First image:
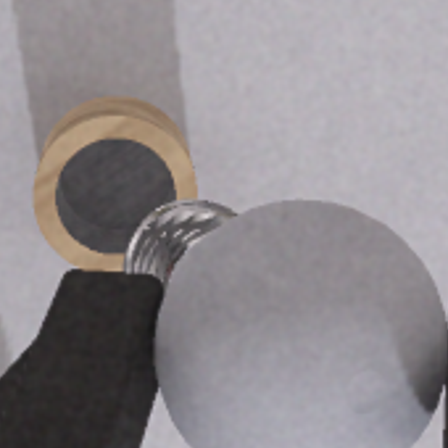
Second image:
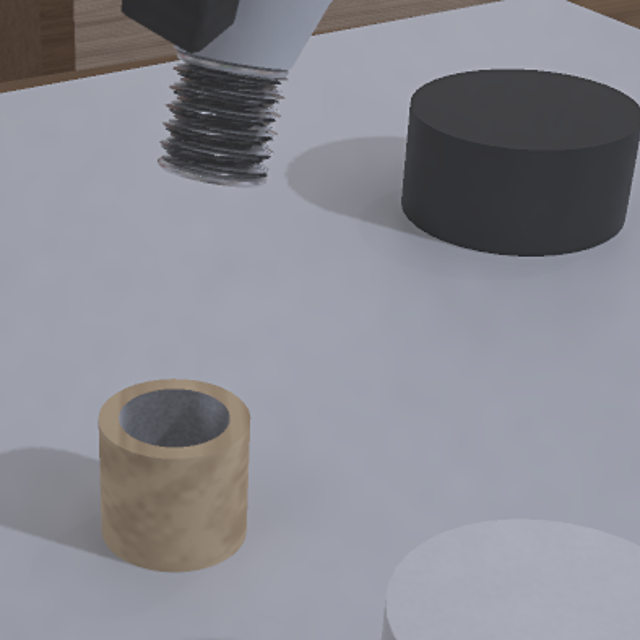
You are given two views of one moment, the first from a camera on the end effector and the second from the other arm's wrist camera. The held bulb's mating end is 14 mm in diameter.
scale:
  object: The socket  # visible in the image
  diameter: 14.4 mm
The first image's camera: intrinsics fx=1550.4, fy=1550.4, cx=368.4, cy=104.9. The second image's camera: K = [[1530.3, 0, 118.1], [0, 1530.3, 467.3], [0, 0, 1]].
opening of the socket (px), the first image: (116, 196)
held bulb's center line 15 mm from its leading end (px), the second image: (234, 49)
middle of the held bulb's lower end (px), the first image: (186, 262)
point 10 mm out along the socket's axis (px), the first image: (115, 214)
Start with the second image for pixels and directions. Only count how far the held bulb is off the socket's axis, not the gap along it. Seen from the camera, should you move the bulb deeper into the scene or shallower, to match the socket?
Shallower
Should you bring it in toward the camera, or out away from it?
In toward the camera
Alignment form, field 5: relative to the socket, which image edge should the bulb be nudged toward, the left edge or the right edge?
Left edge
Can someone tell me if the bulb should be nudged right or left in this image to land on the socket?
It should be nudged left.
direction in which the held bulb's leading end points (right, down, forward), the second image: [-0.16, 0.93, 0.34]
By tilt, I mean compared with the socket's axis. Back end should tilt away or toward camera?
toward
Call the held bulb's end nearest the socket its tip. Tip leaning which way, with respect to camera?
Toward the camera.
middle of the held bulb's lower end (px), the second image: (211, 175)
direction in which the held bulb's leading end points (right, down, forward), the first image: [-0.44, -0.15, 0.89]
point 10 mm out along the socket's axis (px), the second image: (174, 349)
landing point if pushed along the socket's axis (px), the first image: (175, 199)
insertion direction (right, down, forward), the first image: [-0.16, -0.15, 0.98]
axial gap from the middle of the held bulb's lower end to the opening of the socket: 31.0 mm
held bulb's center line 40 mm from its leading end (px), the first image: (355, 384)
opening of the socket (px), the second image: (174, 417)
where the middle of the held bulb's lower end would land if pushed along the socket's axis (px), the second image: (207, 395)
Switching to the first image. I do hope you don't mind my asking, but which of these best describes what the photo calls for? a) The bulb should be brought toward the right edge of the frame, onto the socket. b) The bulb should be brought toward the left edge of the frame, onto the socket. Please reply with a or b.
b
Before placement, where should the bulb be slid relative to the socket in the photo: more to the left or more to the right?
It should be slid more to the left.
